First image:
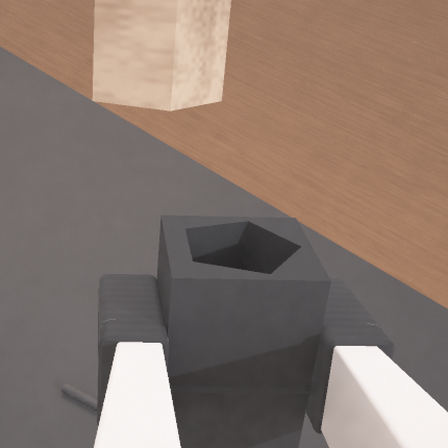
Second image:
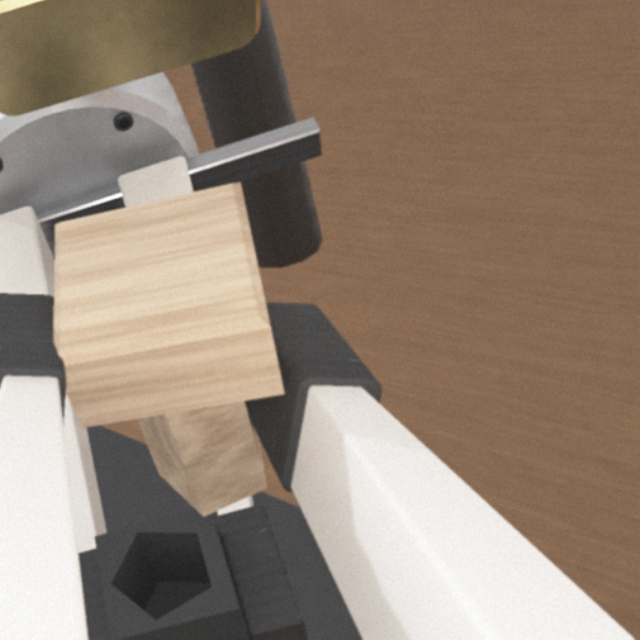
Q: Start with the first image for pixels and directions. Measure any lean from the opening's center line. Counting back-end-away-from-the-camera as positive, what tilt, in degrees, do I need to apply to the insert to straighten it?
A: -5 degrees
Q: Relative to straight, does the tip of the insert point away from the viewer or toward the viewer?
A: toward
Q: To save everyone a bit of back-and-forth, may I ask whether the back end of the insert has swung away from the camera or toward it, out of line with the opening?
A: Away
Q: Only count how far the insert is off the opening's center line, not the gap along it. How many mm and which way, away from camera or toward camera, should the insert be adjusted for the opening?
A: 3 mm away from the camera.
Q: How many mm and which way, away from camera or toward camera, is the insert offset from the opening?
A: 3 mm toward the camera.
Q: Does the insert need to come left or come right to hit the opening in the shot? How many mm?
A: Right, 13 mm
